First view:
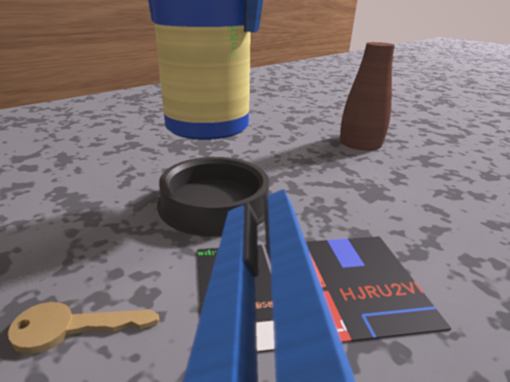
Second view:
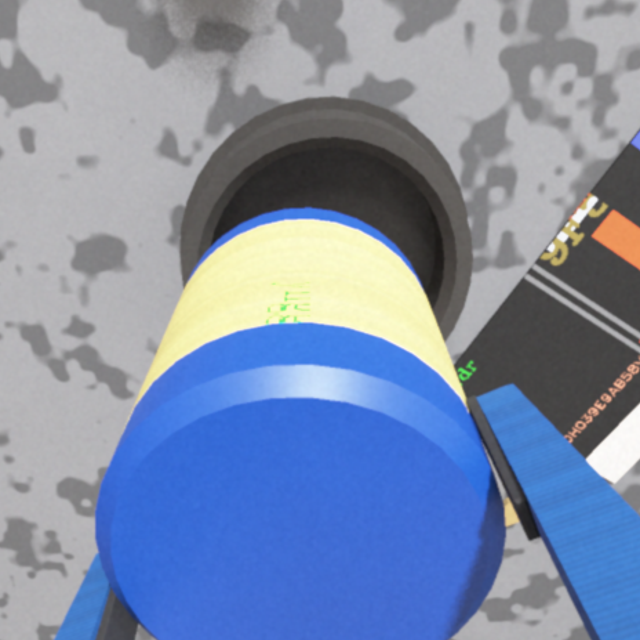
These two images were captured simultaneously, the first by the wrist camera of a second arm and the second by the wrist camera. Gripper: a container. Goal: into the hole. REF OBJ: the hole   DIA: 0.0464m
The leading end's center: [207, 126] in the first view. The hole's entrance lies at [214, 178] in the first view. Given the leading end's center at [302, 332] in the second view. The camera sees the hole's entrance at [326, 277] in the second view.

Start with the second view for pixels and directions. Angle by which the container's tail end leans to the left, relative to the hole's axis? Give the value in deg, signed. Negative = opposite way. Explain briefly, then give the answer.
Leading end at [302, 332]
50 mm back along its center line: [298, 516]
If it were straight, that would be at [309, 513]
The difference has a component of 11.6 px to the left
At about 9.46 px/mm, that's 11.6 / 9.46 = 1.2 mm
Its tail end leans asin(1.2 / 50) = 1° that way, so its leading end points to the right
=> 1

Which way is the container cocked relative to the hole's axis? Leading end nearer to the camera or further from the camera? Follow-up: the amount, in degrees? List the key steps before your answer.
Leading end at [302, 332]
50 mm back along its center line: [298, 516]
If it were straight, that would be at [309, 513]
The difference has a component of 2.4 px further from the camera
At about 7.67 px/mm, that's 2.4 / 7.67 = 0.3 mm
Its tail end leans asin(0.3 / 50) = 0° that way
=> 0°
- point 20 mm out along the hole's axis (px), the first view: [214, 142]
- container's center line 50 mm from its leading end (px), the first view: [202, 12]
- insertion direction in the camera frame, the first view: [-0.03, 0.87, 0.50]
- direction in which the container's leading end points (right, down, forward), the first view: [-0.01, 0.87, 0.48]
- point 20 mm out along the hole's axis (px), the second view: [331, 314]
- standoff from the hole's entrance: 26.7 mm
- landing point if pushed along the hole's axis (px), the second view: [300, 280]
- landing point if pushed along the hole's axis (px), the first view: [208, 175]
